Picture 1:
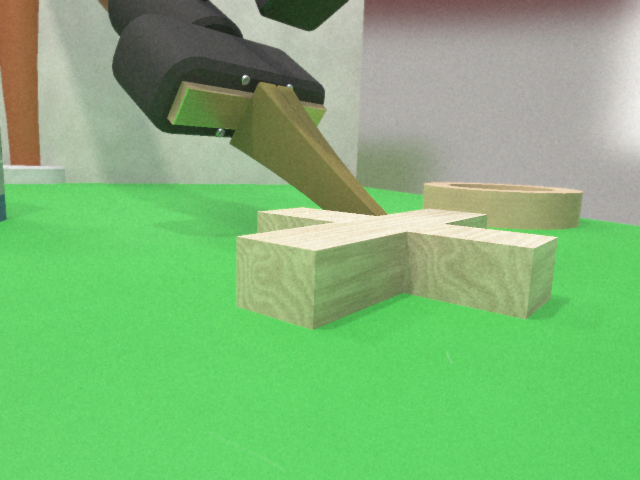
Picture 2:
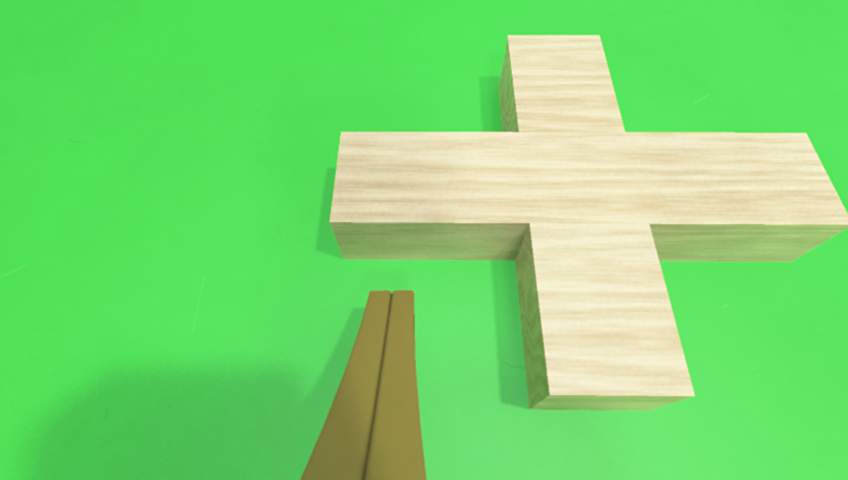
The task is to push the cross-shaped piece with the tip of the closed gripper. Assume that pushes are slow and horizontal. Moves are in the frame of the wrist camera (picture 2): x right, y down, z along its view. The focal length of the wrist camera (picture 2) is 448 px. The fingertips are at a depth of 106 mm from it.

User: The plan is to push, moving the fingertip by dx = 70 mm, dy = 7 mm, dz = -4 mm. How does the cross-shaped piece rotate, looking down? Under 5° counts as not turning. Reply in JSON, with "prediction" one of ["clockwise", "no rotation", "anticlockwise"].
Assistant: {"prediction": "anticlockwise"}
